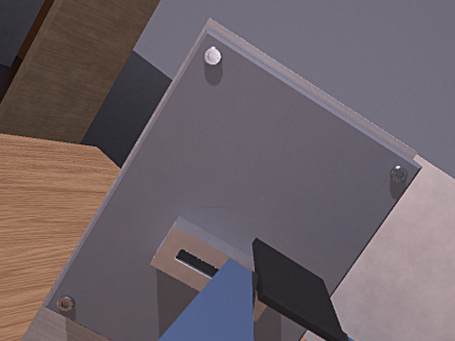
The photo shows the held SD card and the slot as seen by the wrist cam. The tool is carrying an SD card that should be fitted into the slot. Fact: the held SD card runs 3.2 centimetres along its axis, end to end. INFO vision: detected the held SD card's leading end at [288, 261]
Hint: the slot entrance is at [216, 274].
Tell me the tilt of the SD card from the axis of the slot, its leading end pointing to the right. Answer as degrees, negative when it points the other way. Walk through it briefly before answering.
Leading end at [288, 261]
30 mm back along its center line: [302, 317]
If it were straight, that would be at [294, 316]
The difference has a component of 7.7 px to the right
At about 4.32 px/mm, that's 7.7 / 4.32 = 1.8 mm
Its rear end leans asin(1.8 / 30) = 3° that way, so its leading end points to the left
So: -3
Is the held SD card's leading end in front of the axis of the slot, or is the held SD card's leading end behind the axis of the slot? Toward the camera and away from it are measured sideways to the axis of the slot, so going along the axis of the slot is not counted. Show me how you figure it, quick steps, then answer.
Leading end at [288, 261], slot at [216, 274]
Gap along the axis ≈ 1.7 mm
Pushed straight in, it lands at [287, 258]
Its miss has a component of 18.1 px toward the viewer
Scale that way ≈ 3.18 px/mm
Offset = 18.1 / 3.18 = 5.7 mm
So: In front
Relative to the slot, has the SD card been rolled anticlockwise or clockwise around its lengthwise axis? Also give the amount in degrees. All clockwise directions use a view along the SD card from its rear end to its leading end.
Clockwise, 3°
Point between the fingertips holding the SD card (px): [293, 311]
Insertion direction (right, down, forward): [-0.05, -0.23, 0.97]
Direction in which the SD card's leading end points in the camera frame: [-0.11, -0.24, 0.96]
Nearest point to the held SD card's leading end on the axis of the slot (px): [215, 277]
